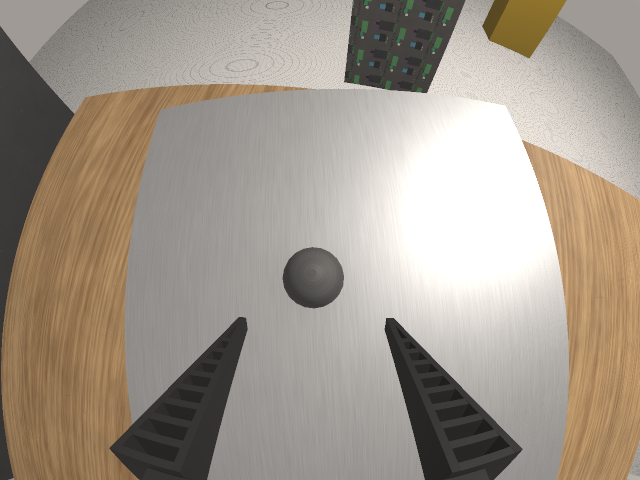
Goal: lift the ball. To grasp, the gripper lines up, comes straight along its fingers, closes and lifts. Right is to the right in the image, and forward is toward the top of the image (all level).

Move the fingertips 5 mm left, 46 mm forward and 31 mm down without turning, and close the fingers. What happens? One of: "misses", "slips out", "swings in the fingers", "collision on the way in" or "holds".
slips out

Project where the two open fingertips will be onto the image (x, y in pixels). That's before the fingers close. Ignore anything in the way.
(253, 254) and (364, 255)

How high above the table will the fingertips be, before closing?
37 mm
